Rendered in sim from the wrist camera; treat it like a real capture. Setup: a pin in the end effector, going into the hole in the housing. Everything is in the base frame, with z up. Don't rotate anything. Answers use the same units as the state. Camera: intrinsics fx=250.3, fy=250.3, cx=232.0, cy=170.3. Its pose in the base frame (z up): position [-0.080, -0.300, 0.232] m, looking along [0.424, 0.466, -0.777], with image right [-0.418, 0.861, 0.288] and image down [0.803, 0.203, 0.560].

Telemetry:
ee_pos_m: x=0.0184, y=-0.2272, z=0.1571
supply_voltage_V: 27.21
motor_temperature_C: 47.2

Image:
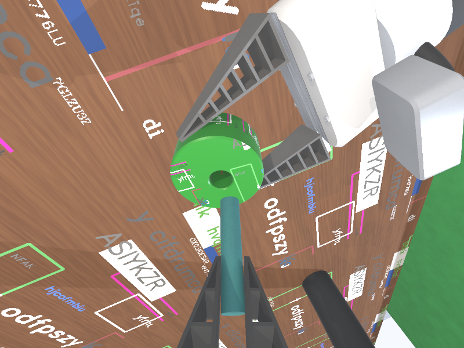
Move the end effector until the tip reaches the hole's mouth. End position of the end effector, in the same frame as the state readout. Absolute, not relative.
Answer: x=0.0118, y=-0.2330, z=0.1452
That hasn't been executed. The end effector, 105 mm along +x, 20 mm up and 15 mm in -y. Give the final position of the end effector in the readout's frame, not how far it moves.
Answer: x=0.1234, y=-0.2422, z=0.1771
